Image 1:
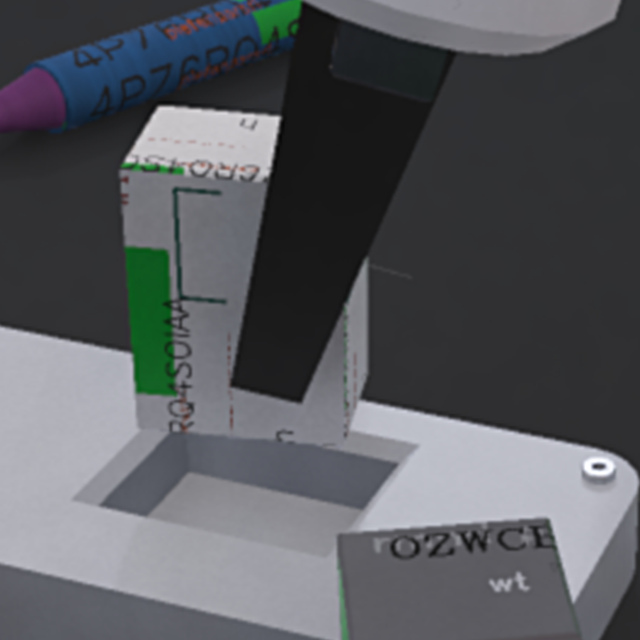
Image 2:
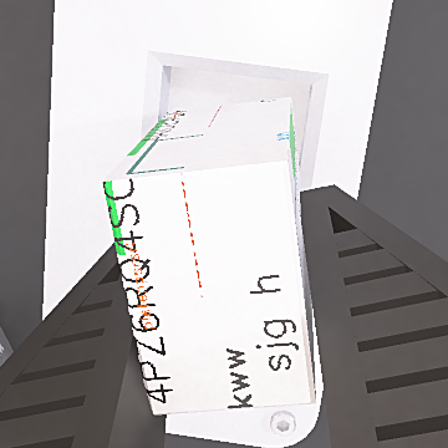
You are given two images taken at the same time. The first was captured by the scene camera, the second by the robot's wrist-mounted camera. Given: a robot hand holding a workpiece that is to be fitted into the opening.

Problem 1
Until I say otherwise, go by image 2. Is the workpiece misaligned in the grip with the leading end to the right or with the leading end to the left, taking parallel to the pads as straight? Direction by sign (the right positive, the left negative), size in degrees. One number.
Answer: 1

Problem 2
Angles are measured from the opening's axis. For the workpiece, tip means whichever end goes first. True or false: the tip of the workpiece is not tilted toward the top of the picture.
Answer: False

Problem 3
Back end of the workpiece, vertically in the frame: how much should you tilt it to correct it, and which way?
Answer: 2°, up

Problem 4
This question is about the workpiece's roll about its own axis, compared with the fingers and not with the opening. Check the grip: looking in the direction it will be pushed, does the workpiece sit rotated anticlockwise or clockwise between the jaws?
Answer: It sits rotated clockwise between the jaws.

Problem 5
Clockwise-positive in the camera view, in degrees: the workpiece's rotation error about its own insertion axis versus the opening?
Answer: -15°

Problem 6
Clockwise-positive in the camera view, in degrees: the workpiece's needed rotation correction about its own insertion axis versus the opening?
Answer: 15°

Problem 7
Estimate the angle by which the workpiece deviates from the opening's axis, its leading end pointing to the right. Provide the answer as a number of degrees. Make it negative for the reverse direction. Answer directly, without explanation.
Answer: 0
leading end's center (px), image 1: x=255, y=403
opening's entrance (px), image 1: x=250, y=471
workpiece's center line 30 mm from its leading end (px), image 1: x=248, y=179
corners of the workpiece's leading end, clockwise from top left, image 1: x=174, y=361, x=362, y=378, x=340, y=447, x=142, y=429
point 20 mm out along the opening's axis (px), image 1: x=240, y=328
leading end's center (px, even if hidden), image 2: x=241, y=191
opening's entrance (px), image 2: x=224, y=177
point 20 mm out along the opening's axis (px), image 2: x=208, y=216
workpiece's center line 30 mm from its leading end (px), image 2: x=218, y=280
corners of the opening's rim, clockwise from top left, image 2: x=160, y=66, x=313, y=86, x=283, y=279, x=143, y=260
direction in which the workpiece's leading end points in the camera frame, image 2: [0.08, -0.33, 0.94]
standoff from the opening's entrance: 7.9 mm
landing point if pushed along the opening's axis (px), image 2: x=245, y=177
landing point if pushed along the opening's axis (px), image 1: x=259, y=458

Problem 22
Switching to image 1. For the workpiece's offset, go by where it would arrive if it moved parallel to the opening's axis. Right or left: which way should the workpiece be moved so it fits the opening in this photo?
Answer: left

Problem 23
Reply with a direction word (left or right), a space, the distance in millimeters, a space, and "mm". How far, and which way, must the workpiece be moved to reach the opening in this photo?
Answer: left 1.2 mm
